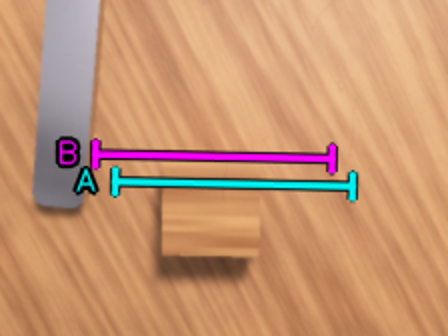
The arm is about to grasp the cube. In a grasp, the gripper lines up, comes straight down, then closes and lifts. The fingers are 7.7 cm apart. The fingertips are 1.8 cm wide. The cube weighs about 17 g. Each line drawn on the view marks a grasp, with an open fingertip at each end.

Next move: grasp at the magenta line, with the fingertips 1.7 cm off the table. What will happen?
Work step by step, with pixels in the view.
Open fingertips: (95, 154) and (332, 158)
Way in: clear.
The fingers overlap it by 1.4 cm from their tips.
Width at the pads: 2.9 cm
Once gripped, the pads press on it head-on.
Weight: about 17 g
Center of mass: (212, 204), 1.3 cm horizontally from the middle of where it's gripped
The pads can hold that.
Answer: It's held firmly, and lifts cleanly.
